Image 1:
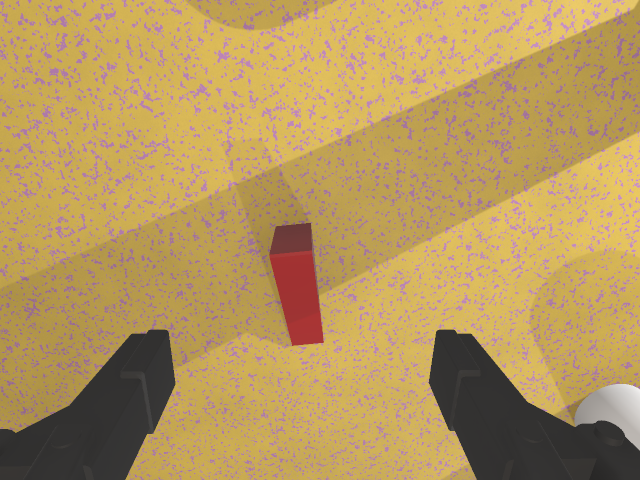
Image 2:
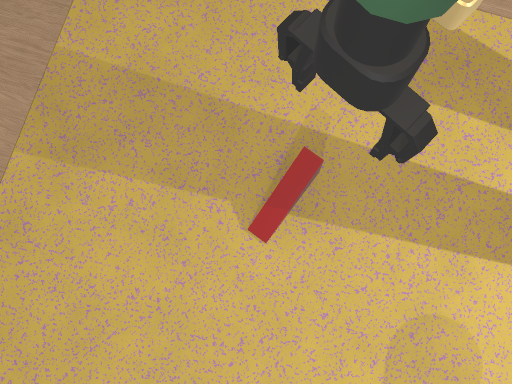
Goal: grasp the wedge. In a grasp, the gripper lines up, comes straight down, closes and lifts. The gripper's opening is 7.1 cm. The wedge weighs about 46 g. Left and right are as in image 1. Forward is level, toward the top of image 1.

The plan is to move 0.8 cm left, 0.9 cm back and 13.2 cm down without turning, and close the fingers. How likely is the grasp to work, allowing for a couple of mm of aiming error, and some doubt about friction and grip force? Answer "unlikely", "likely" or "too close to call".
likely

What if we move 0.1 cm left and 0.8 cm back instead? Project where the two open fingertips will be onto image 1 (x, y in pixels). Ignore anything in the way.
(174, 380) and (427, 379)

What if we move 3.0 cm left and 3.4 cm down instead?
(116, 298) and (319, 299)

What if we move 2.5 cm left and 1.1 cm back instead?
(87, 392) and (341, 390)

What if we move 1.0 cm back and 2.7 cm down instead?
(201, 331) and (405, 331)

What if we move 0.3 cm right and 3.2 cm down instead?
(210, 299) and (412, 300)
